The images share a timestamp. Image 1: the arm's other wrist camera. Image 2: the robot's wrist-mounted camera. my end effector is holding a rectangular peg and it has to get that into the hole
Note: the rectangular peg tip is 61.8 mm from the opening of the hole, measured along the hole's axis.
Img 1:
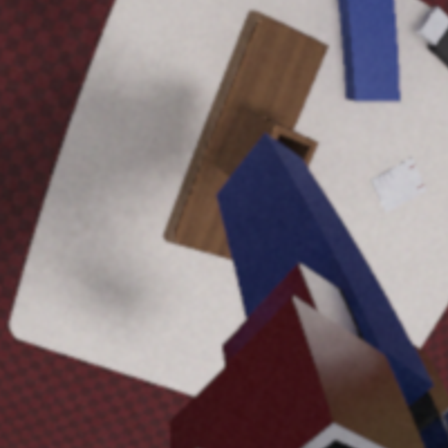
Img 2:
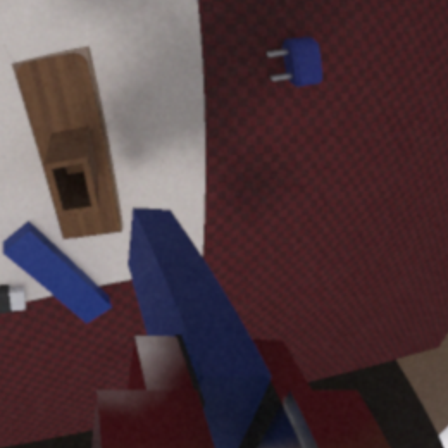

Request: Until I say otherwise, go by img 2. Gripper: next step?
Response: Tilt the rectangular peg's back end 4° to the left and 11° away from the viewer, pivoting on its tip. Twist it 12° anticlockwise, as seen from its back end. Move the rectangular peg 37 mm to the left and 5 mm away from the viewer. Then guide it straight in.
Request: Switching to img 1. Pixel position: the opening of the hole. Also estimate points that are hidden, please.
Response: [283, 167]
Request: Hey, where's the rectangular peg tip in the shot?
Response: [259, 176]
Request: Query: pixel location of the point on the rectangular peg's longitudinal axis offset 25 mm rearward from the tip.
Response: [273, 208]
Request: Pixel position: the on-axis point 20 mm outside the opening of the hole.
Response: [300, 178]
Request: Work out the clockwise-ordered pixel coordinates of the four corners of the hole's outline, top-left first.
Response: [279, 133], [310, 146], [287, 199], [256, 188]
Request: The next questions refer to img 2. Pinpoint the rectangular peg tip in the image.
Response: [148, 237]
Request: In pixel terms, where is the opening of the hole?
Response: [72, 188]
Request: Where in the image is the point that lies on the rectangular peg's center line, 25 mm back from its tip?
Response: [159, 261]
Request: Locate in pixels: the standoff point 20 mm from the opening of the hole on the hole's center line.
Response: [70, 204]
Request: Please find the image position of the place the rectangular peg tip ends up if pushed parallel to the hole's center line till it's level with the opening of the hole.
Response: [137, 178]
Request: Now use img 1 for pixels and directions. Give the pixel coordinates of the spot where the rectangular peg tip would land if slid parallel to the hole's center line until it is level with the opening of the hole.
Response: [212, 142]
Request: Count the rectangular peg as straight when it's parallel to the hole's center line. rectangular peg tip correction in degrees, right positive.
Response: -9
